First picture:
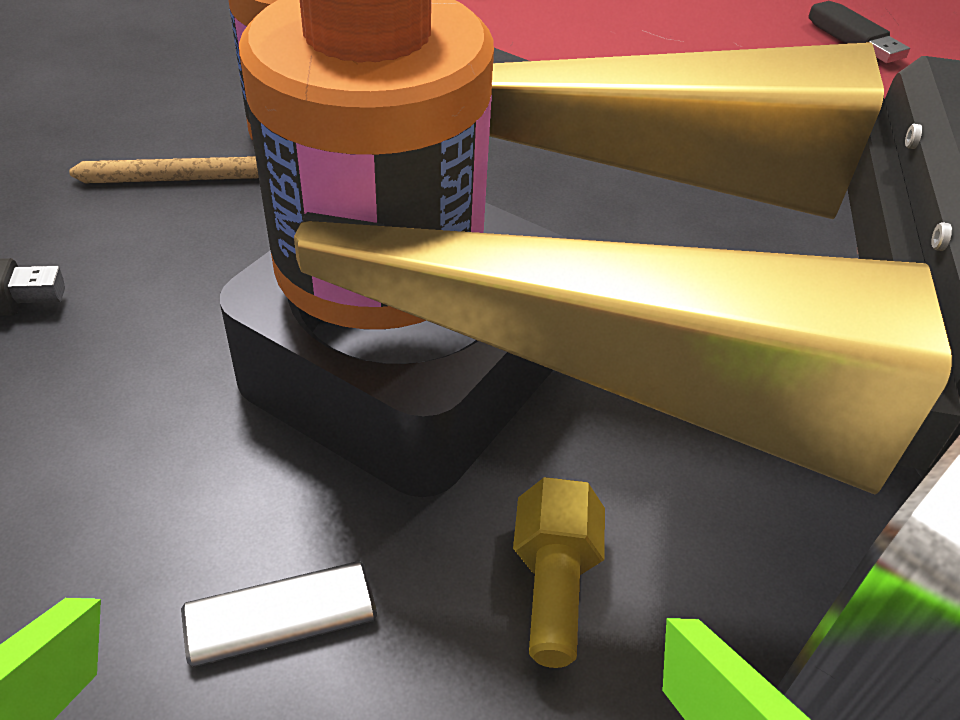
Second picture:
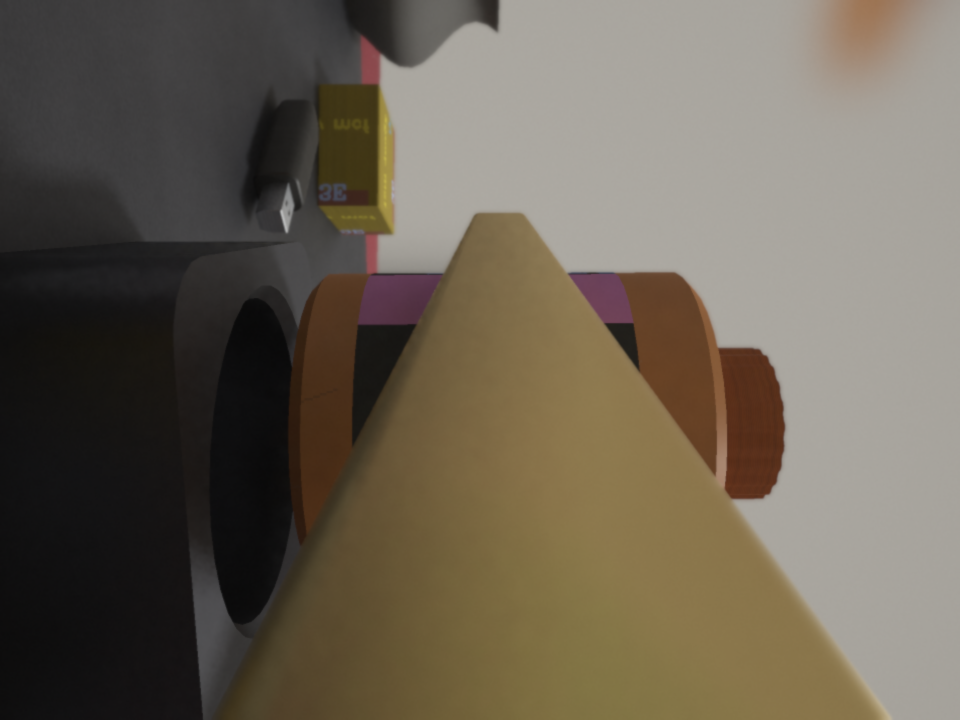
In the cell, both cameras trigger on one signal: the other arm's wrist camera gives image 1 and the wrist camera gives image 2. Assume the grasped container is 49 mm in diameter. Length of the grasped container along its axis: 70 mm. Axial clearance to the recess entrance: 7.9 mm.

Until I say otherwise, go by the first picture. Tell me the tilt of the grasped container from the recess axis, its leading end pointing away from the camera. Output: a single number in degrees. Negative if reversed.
0

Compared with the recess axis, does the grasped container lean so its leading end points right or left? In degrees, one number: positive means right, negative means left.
0

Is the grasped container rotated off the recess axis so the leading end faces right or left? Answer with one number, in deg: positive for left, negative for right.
0

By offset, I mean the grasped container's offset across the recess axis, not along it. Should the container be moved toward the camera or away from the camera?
away from the camera

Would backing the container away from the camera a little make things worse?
No
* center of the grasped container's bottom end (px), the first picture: (378, 264)
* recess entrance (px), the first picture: (399, 284)
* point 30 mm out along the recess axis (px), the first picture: (397, 182)
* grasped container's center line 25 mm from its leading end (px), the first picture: (374, 175)
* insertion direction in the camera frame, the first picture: [-0.04, 0.69, 0.72]
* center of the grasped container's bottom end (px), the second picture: (323, 425)
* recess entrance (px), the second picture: (271, 456)
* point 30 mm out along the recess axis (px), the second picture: (459, 456)
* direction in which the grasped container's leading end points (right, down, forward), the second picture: [-1.00, 0.01, -0.01]
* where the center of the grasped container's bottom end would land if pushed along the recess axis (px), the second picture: (274, 425)
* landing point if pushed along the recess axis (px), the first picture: (379, 289)
